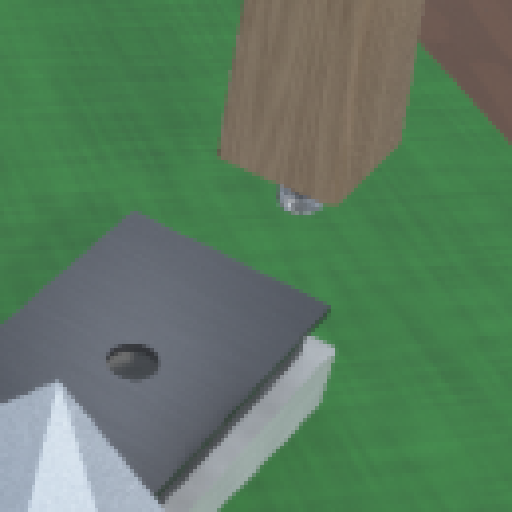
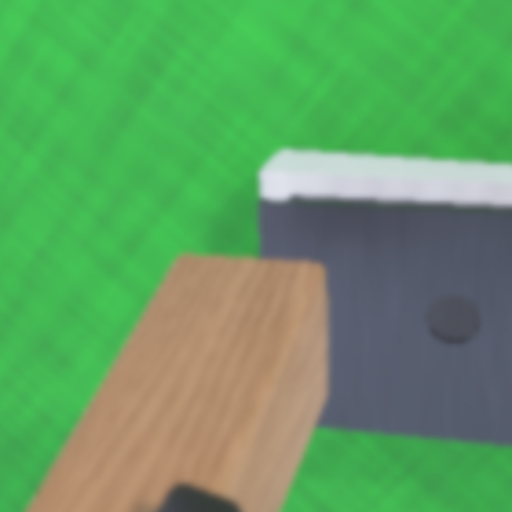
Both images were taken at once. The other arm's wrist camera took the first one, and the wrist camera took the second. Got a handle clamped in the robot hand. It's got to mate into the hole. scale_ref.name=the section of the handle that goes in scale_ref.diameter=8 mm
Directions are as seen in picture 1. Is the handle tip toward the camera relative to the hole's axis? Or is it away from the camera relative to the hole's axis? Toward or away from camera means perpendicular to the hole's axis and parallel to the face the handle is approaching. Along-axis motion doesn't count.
away

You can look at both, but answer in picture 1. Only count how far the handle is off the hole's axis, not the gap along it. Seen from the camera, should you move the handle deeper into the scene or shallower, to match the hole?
Shallower

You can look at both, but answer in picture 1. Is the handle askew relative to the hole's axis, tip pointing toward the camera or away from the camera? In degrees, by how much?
0°

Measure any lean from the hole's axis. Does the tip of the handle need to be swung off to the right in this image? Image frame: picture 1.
No.

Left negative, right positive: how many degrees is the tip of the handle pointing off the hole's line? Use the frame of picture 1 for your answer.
2°
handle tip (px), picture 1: [299, 201]
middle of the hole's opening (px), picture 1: [133, 361]
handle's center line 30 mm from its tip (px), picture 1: [326, 46]
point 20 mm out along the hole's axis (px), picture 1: [143, 275]
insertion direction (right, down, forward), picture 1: [-0.03, 0.66, 0.75]
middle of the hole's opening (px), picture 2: [453, 319]
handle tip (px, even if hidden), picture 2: [266, 297]
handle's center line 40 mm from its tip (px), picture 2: [198, 434]
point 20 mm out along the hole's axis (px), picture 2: [444, 372]
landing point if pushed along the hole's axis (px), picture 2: [298, 242]
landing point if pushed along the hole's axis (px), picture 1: [276, 309]

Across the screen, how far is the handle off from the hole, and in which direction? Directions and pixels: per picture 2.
29.8 mm to the left

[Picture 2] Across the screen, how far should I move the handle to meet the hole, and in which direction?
29.8 mm to the right

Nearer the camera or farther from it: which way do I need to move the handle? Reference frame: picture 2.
Farther from it.

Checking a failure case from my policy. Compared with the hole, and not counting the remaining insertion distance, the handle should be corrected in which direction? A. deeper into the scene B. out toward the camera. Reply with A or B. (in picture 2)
A
